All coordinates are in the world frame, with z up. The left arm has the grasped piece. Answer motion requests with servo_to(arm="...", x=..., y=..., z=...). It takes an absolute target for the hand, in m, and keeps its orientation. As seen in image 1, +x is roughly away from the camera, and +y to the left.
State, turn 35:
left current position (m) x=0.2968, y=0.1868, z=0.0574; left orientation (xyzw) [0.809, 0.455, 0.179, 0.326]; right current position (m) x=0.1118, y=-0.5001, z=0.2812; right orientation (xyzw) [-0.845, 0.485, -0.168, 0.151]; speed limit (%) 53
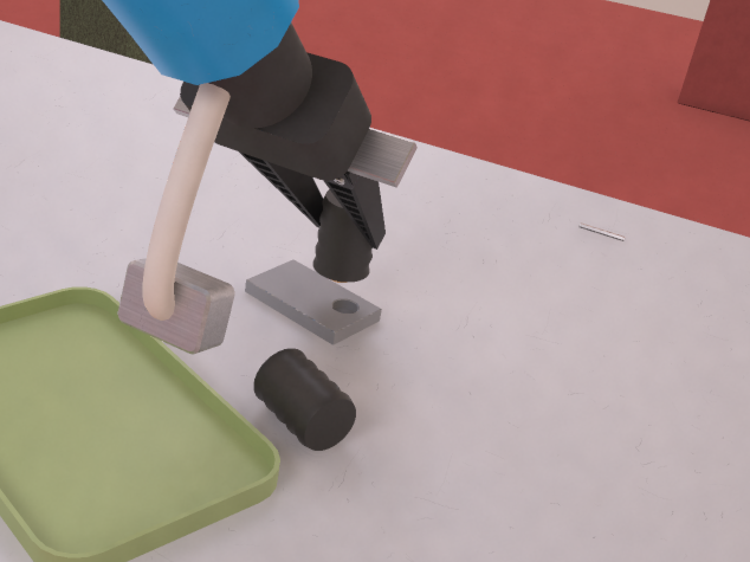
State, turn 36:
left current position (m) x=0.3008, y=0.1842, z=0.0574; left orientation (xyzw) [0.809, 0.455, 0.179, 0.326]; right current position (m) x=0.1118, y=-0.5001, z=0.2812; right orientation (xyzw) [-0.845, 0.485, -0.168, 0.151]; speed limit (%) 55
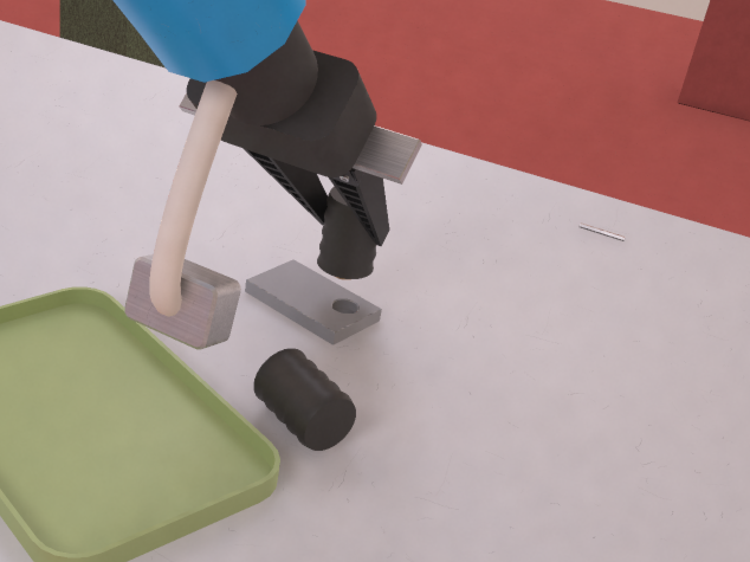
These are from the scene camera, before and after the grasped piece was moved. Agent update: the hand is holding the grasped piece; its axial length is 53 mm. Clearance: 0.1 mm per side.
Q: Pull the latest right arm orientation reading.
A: [-0.845, 0.485, -0.168, 0.151]
